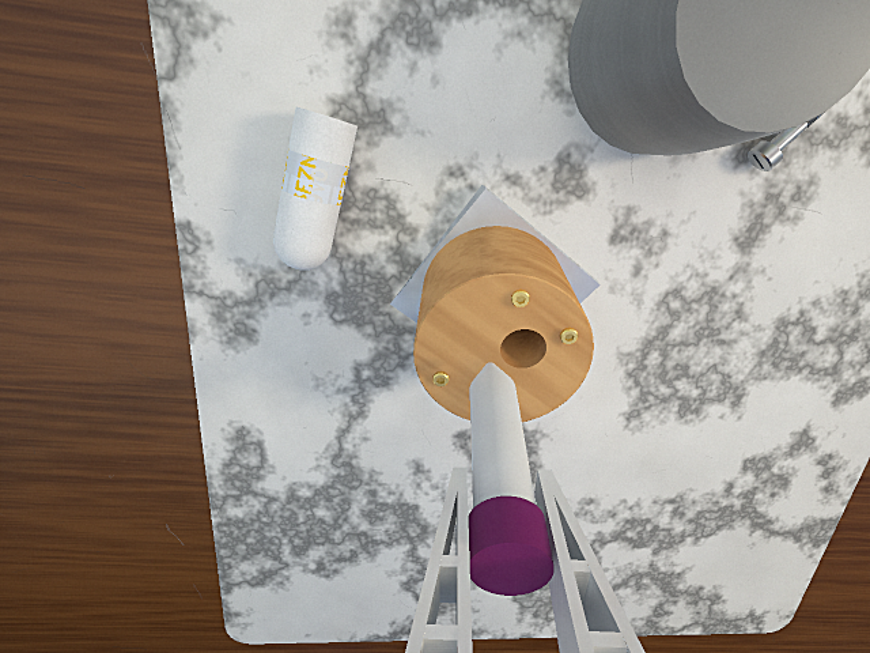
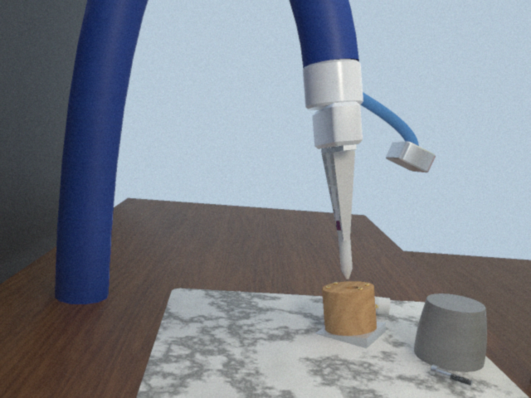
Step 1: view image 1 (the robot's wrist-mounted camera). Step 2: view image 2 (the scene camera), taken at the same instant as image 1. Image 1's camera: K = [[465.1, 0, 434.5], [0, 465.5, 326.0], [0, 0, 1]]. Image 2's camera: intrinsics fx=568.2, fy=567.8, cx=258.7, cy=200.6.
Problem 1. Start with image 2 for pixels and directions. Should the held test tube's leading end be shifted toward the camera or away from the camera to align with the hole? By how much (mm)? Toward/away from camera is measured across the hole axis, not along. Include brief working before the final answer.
Image 2: tip at x=347, y=278, hole at x=352, y=287
Image 1: tip at x=490, y=366, hole at x=523, y=349
Let g be the gap along the axis, d the offset away from image 2's camera, and s the offset to the right in image 2
s ≈ -4.6 mm
In image 2 it looks 10.5 mm out along the axis: 0.98 g + 0.22 d = 10.5
In image 1 it looks -11.4 mm across the axis (right is positive): -0.85 d + 0.52 s = -11.4
Solving: g = 8.3 mm, d = 10.6 mm
Answer: toward, 10.6 mm
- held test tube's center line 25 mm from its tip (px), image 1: x=495, y=418
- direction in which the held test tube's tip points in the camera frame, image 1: [0.05, -0.49, 0.87]
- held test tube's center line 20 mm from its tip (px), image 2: x=346, y=262
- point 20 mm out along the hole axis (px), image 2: x=350, y=270
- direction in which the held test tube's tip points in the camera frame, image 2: [0.08, 1.00, 0.05]
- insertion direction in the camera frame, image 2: [0.08, 0.99, 0.06]
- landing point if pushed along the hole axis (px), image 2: x=347, y=285
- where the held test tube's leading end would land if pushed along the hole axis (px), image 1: x=488, y=352
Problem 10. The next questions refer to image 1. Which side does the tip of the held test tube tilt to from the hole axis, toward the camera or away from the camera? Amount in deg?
0 deg
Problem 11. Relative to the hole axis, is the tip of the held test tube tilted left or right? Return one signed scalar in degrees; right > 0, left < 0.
0
